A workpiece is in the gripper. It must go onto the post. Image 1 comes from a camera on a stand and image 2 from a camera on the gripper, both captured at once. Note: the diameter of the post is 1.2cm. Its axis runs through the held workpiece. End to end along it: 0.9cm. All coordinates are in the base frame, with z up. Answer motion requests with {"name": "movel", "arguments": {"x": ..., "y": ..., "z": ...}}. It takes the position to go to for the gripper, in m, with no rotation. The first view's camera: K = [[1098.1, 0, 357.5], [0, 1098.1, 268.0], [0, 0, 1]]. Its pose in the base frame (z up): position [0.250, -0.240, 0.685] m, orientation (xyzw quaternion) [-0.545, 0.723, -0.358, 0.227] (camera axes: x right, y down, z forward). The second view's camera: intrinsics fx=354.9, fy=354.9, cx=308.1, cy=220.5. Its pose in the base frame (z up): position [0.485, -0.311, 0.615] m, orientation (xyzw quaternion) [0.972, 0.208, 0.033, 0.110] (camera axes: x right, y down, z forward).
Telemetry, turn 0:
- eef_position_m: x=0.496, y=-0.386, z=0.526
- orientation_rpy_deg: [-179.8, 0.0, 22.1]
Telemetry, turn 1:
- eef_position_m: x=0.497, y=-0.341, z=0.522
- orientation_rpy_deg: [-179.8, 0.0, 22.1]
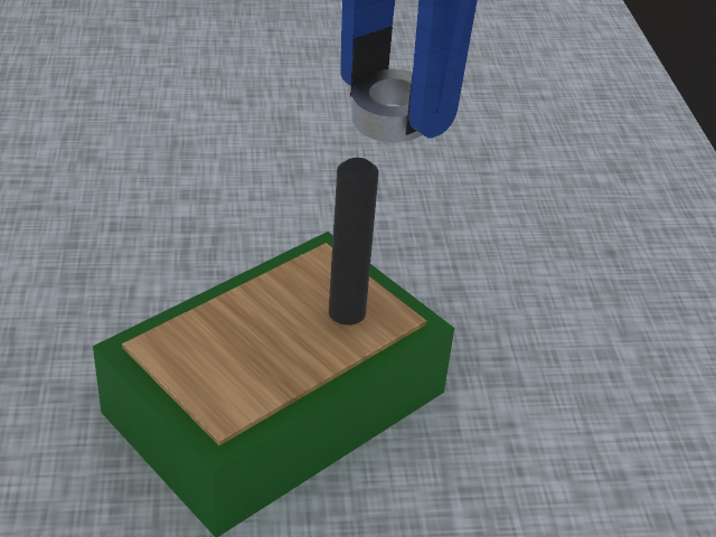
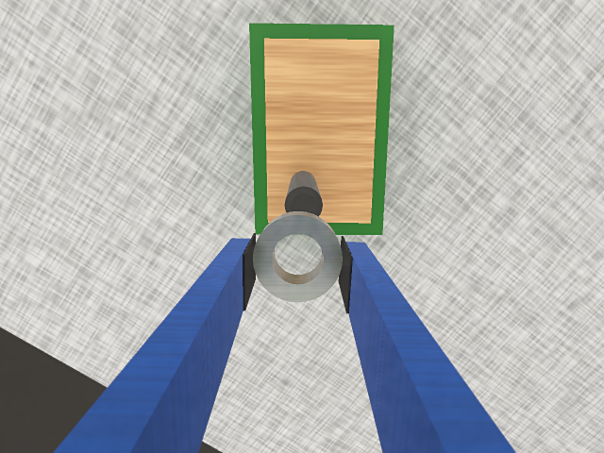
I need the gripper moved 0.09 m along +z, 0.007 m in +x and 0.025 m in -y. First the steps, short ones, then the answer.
Now at x=0.497, y=-0.341, z=0.522
Move by x=0.007, y=-0.025, z=0.090
x: 0.497 + 0.007 = 0.504
y: -0.341 - 0.025 = -0.366
z: 0.522 + 0.090 = 0.612
So: {"name": "movel", "arguments": {"x": 0.504, "y": -0.366, "z": 0.612}}
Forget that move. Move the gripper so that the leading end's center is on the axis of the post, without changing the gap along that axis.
{"name": "movel", "arguments": {"x": 0.494, "y": -0.331, "z": 0.522}}
